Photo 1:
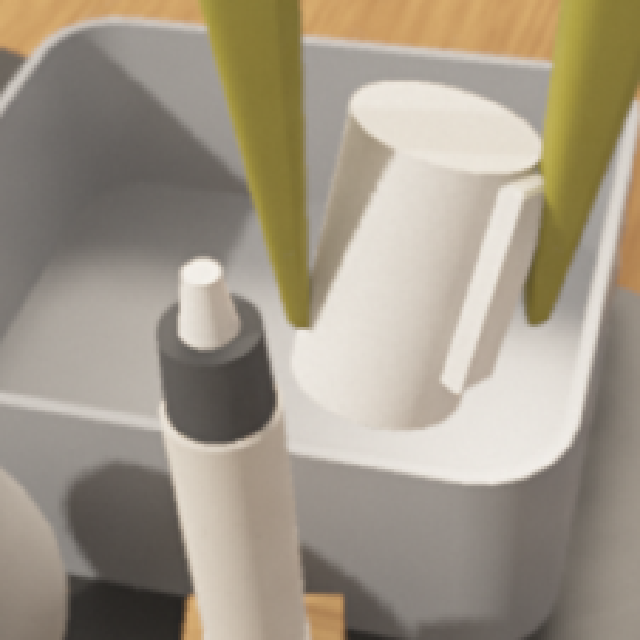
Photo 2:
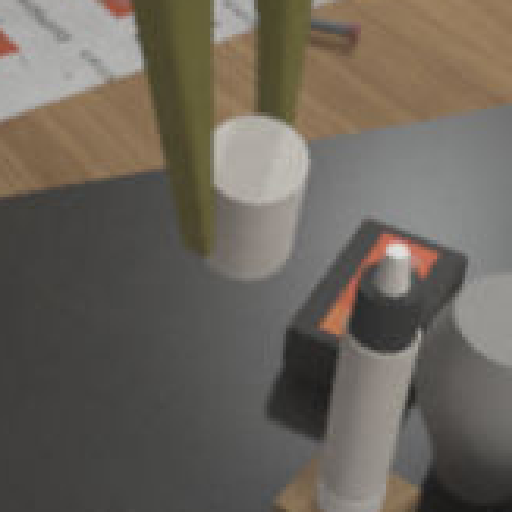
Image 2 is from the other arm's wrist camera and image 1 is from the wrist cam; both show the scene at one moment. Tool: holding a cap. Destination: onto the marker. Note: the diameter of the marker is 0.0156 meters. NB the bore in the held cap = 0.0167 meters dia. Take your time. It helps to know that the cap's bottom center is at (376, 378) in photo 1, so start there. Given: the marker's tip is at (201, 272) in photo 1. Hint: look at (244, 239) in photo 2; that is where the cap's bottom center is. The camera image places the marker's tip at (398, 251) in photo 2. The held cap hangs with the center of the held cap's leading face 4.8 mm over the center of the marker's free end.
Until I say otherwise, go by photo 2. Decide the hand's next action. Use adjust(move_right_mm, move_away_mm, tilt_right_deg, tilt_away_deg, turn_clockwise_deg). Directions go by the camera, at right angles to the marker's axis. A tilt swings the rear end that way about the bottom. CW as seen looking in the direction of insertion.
adjust(31.3, 8.2, -3, 18, 0)
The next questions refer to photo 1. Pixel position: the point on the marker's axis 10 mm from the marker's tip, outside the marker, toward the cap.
(191, 208)
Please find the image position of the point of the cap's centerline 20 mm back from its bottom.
(421, 217)
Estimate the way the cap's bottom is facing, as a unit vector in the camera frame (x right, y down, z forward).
[-0.21, 0.80, 0.57]
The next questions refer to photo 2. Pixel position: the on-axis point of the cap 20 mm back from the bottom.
(251, 187)
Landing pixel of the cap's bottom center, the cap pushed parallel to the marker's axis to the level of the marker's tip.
(243, 256)
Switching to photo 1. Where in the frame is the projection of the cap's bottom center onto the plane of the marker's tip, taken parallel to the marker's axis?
(377, 408)
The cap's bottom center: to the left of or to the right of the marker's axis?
right
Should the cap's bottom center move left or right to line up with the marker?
left
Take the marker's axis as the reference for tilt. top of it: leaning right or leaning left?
right
